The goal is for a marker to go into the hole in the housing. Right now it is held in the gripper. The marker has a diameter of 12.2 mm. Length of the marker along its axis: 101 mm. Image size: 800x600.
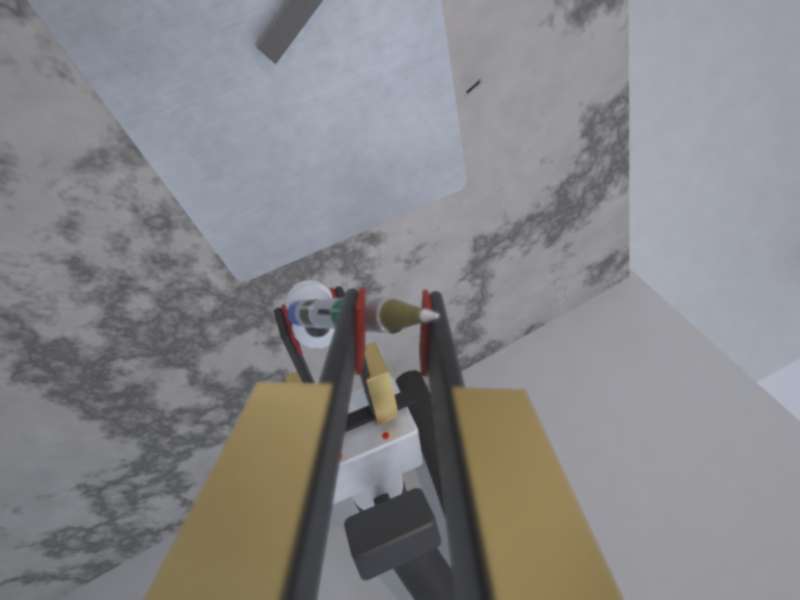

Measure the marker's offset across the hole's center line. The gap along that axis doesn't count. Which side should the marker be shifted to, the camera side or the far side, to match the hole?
The far side, 9.8 mm.

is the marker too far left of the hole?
yes

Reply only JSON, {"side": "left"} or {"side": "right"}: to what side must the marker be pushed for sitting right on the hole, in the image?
{"side": "right"}

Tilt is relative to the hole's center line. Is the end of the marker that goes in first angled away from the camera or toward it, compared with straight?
away

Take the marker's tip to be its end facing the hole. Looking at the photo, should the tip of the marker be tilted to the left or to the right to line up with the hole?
To the right.

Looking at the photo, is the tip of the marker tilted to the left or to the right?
To the left.
